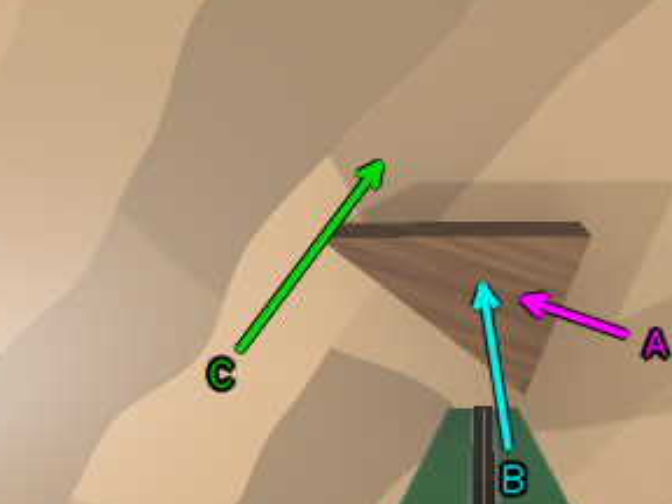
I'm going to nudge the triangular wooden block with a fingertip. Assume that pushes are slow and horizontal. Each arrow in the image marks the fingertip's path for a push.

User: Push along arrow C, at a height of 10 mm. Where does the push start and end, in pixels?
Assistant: From (239, 349) to (378, 164)

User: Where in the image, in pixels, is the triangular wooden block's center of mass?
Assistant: (480, 282)

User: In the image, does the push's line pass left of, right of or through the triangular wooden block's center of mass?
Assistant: Left of it

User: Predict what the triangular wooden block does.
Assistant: It slides, and turns clockwise by about 40° (seen from above).
